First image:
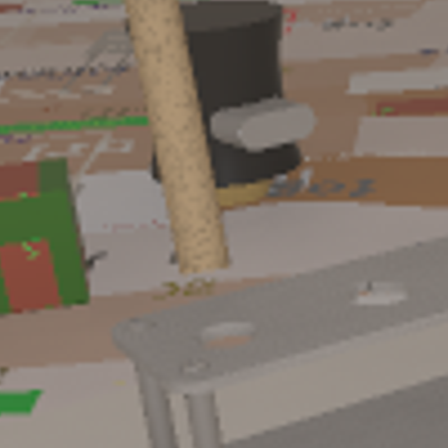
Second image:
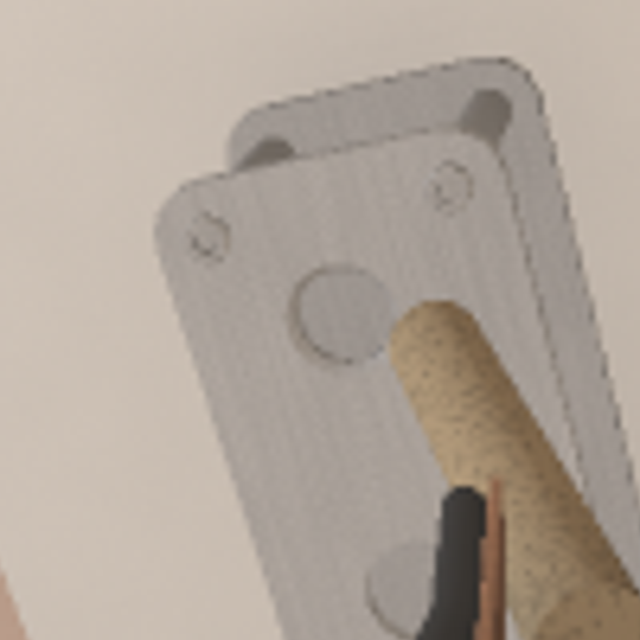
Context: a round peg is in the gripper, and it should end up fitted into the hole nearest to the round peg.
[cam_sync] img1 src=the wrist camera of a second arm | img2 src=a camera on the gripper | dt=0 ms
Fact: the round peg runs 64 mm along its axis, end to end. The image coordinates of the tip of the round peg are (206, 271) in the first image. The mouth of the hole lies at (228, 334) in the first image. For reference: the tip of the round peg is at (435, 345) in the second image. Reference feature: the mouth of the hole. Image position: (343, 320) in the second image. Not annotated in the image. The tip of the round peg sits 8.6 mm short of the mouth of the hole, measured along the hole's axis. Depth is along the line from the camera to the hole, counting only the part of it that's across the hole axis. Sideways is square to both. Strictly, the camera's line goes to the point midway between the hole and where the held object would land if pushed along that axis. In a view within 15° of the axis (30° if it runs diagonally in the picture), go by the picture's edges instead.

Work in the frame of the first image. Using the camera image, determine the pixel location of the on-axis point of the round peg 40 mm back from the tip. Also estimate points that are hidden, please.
(159, 42)
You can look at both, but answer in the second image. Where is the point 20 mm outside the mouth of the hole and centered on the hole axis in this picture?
(302, 391)
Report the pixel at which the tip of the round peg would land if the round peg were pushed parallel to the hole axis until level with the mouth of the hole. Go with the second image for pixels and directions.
(448, 316)
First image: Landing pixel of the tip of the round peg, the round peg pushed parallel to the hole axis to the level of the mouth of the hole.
(213, 315)
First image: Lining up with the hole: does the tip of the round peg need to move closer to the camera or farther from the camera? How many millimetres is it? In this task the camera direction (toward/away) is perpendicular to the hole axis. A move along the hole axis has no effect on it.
Closer, 10.5 mm
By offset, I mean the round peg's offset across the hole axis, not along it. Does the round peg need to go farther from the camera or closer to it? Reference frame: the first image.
Closer to the camera, by 10.5 mm.
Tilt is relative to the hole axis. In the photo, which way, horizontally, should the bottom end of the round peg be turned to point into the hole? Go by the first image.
Left
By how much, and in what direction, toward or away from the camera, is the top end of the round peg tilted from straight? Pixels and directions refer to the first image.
18.6° away from the camera
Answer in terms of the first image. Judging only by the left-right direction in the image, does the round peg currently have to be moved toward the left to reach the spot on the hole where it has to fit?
No
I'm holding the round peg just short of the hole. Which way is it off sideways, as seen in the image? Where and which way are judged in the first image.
Left.
